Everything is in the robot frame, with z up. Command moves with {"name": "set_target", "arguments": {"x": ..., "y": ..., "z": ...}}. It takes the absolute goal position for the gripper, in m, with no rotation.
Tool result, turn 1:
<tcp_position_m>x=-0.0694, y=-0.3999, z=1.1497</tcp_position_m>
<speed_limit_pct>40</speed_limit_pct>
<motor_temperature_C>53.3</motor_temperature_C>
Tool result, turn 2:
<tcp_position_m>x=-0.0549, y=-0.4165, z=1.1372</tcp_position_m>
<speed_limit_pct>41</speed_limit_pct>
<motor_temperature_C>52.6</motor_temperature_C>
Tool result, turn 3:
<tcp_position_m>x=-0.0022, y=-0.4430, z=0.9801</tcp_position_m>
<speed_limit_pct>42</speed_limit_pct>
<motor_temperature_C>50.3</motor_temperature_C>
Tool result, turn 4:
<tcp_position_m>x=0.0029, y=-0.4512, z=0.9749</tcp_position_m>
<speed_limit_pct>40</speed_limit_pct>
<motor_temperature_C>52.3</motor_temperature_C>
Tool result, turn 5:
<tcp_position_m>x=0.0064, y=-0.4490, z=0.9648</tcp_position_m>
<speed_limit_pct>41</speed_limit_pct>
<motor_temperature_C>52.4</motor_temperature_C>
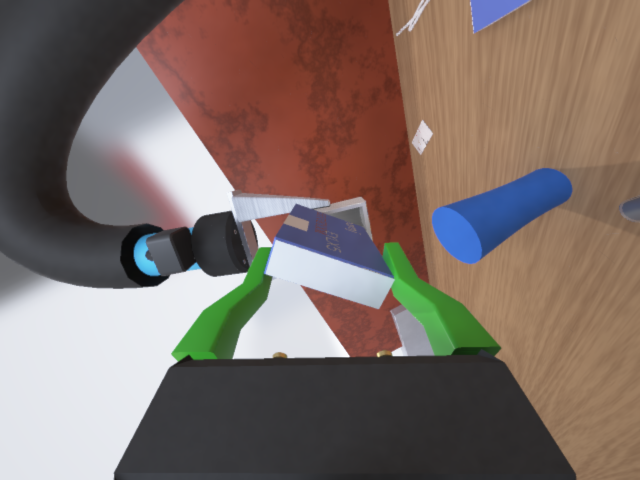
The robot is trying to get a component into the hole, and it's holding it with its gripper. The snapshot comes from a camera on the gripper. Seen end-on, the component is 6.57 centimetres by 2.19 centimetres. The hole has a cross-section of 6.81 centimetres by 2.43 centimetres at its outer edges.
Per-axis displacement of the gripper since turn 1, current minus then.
x=0.0758, y=-0.0491, z=-0.1849
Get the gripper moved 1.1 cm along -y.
{"name": "set_target", "arguments": {"x": 0.0064, "y": -0.4600, "z": 0.9648}}
